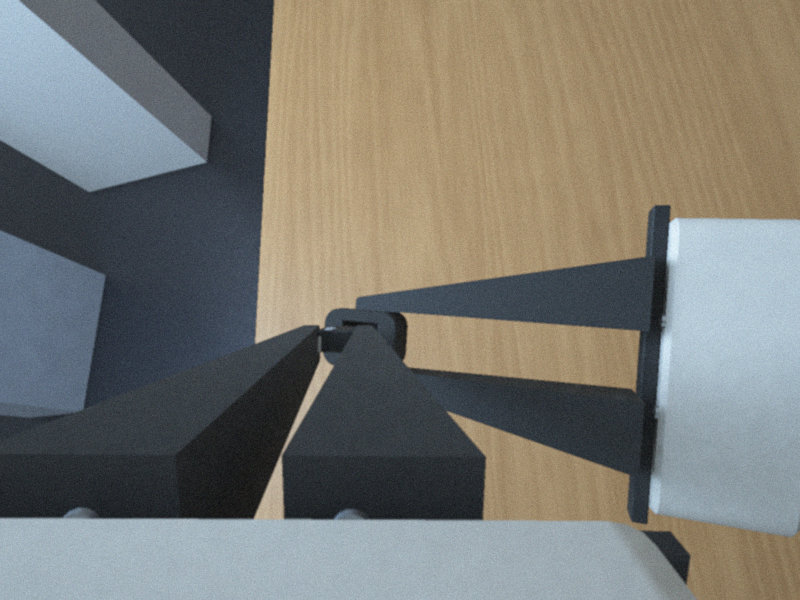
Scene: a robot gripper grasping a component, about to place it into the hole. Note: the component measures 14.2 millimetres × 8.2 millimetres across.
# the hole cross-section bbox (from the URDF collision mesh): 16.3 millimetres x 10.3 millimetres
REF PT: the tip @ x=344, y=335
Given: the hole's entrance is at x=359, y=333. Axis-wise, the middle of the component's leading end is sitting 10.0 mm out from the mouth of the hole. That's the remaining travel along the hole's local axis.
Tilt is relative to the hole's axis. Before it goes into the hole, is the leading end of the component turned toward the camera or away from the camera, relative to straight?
away

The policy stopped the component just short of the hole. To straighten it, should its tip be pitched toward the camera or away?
Its tip should be pitched toward the camera.

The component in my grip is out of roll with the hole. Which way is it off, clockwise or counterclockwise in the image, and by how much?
Counterclockwise, by 3°.

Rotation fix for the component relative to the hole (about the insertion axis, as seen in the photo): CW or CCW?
CW

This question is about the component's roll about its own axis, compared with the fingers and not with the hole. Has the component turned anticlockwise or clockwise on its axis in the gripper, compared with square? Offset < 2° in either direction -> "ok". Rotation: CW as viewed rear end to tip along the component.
ok

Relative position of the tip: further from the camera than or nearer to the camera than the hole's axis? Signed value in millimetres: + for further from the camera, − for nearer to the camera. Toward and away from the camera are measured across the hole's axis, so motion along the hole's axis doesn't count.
3

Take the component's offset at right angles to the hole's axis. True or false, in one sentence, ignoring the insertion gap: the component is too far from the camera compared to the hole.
True, it is too far from the camera.

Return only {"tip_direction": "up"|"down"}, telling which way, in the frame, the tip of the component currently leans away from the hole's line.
{"tip_direction": "up"}
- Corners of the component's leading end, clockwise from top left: x=329, y=327, x=360, y=327, x=359, y=344, x=329, y=343
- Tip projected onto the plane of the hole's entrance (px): x=353, y=334
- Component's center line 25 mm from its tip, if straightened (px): x=318, y=339
